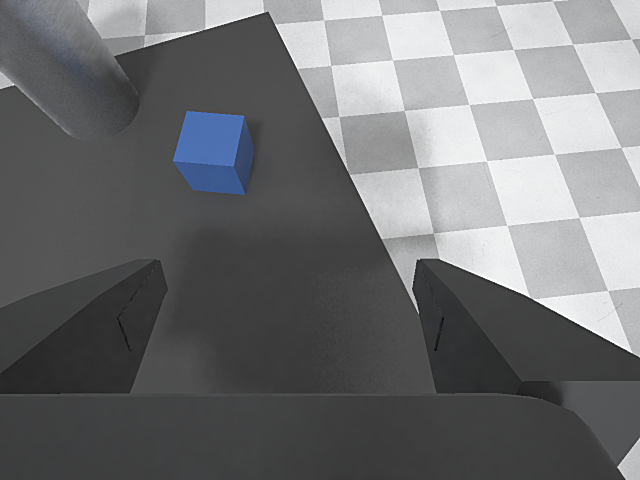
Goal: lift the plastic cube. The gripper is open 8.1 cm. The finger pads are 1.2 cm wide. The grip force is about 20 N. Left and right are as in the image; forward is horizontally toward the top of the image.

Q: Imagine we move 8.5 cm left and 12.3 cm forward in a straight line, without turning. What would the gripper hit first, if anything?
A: The solid steel cylinder
